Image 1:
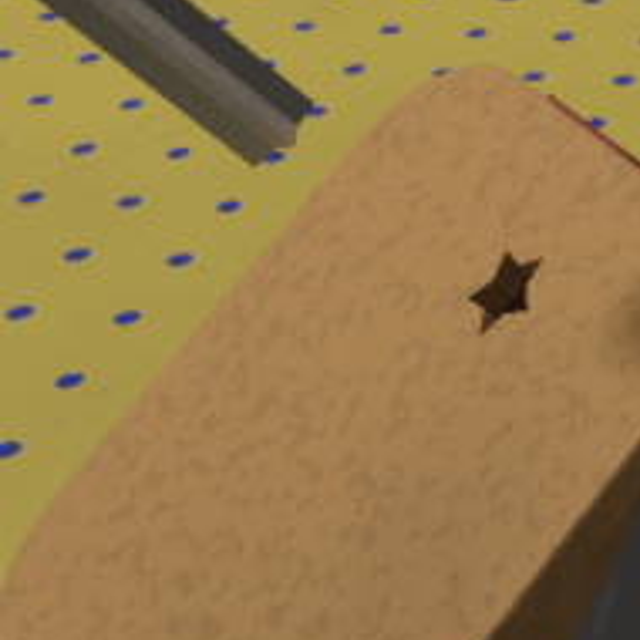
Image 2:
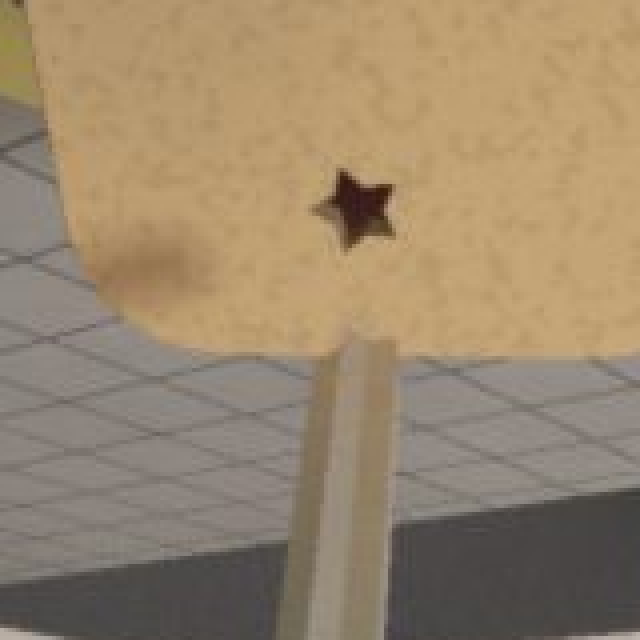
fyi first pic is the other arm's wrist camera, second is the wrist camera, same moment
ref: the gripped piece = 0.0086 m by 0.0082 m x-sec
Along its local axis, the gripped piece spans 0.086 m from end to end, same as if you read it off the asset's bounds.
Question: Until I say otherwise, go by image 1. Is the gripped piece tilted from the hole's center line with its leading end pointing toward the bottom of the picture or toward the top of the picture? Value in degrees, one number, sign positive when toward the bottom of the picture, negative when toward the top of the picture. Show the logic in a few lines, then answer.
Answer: Leading end at (280, 131)
20 mm back along its center line: (142, 20)
If it were straight, that would be at (139, 29)
The difference has a component of 8.8 px toward the top of the picture
At about 10.8 px/mm, that's 8.8 / 10.8 = 0.8 mm
Its rear end leans asin(0.8 / 20) = 2° that way, so its leading end points toward the bottom of the picture
Answer: 2
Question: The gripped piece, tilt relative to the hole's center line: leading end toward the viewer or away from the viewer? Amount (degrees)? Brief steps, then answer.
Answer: Leading end at (280, 131)
20 mm back along its center line: (142, 20)
If it were straight, that would be at (139, 29)
The difference has a component of 3.6 px away from the viewer
At about 4.79 px/mm, that's 3.6 / 4.79 = 0.8 mm
Its rear end leans asin(0.8 / 20) = 2° that way, so its leading end points toward the viewer
Answer: toward, 2°
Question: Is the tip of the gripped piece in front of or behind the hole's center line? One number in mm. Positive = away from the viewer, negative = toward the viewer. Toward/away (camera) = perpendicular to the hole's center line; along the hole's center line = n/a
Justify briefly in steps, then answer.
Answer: Image 1: leading end at (280, 131), hole at (505, 290)
Image 2: leading end at (361, 360), hole at (356, 210)
Let g be the gap along the axis, d the offset away from image 1's camera, and s the offset downward in image 1
s ≈ 0.2 mm
In image 1 it looks 28.7 mm out along the axis: 0.8 g + 0.6 d = 28.7
In image 2 it looks 3.6 mm across the axis (right is positive): 0.95 d - 0.32 s = 3.6
Solving: g = 33.0 mm, d = 3.9 mm
Answer: 3.9
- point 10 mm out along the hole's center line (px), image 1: (445, 247)
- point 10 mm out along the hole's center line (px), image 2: (347, 252)
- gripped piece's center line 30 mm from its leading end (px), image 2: (341, 562)
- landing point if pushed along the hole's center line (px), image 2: (390, 207)
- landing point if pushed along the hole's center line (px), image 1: (487, 279)
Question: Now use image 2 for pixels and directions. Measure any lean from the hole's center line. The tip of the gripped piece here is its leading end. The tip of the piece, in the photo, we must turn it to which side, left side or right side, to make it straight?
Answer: right
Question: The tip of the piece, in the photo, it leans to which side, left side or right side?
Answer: left
